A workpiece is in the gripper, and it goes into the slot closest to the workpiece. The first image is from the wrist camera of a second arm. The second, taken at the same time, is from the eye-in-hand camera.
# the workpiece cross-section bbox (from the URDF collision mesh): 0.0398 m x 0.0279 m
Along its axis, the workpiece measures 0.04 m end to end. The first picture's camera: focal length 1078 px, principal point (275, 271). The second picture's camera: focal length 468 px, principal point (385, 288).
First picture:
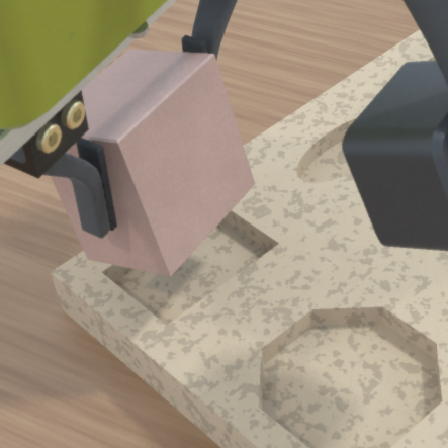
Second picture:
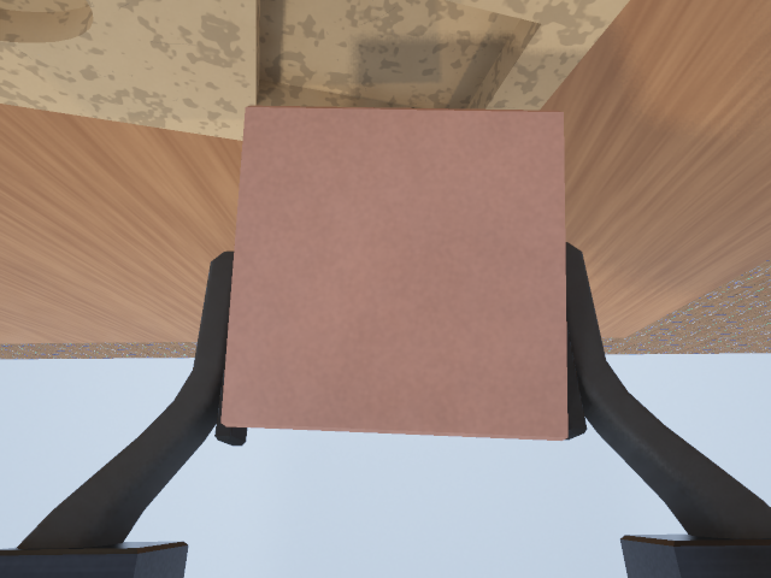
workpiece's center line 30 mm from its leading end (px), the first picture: (136, 126)
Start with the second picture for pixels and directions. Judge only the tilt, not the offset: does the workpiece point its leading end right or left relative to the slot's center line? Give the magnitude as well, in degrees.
right, 2°
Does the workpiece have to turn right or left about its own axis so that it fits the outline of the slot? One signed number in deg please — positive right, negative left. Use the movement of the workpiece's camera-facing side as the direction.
16
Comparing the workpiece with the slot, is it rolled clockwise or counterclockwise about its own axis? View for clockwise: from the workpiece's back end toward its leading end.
counterclockwise
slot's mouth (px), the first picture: (190, 257)
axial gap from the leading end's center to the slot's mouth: 15.4 mm
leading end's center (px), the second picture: (402, 152)
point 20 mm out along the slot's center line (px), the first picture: (179, 203)
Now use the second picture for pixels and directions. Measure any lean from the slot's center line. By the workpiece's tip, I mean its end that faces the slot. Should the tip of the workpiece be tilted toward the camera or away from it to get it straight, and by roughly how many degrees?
Away from the camera, 12°
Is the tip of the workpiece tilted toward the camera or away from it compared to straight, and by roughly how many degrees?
Toward the camera, 12°
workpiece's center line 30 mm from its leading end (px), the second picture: (396, 347)
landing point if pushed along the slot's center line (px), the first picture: (182, 263)
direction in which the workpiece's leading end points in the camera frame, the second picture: [0.04, -0.99, 0.13]
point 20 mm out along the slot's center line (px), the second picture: (383, 174)
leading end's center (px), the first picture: (173, 222)
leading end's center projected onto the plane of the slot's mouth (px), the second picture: (401, 73)
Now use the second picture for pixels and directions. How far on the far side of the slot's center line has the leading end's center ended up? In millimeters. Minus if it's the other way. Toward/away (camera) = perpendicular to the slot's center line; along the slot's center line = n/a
0.9
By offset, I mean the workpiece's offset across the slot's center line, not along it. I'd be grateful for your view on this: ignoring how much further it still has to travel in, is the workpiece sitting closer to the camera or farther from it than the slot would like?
farther
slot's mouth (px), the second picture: (383, 69)
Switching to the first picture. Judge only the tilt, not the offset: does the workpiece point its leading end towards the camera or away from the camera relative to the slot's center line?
towards
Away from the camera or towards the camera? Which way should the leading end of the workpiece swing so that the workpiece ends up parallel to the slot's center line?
away
